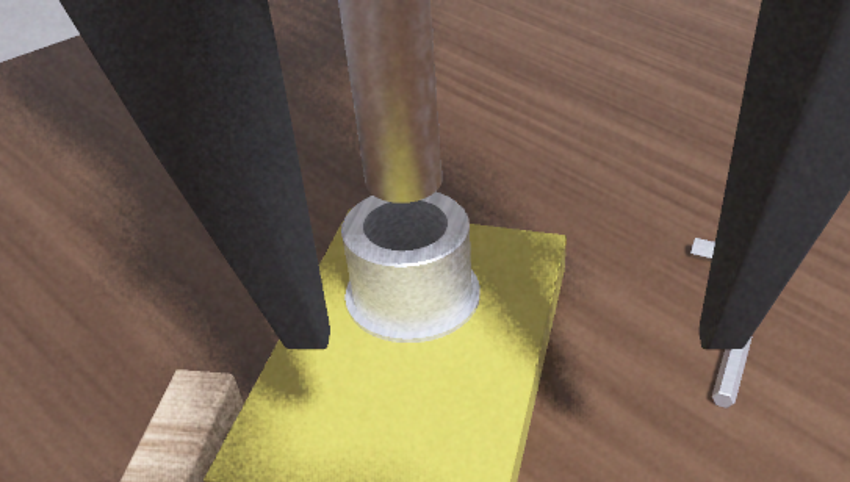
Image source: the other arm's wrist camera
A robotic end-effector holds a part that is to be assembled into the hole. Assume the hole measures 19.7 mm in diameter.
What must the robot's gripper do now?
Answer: It's lined up and straight, so slide it straight in.
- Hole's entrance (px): (405, 224)
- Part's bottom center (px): (403, 179)
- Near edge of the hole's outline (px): (408, 250)
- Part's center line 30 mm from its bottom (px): (390, 50)
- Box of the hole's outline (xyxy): [363, 199, 447, 250]
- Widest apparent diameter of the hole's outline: 85 px
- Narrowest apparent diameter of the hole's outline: 51 px
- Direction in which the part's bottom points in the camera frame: [-0.01, 0.67, 0.74]
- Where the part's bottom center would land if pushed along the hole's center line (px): (408, 221)
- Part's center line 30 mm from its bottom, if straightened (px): (390, 50)
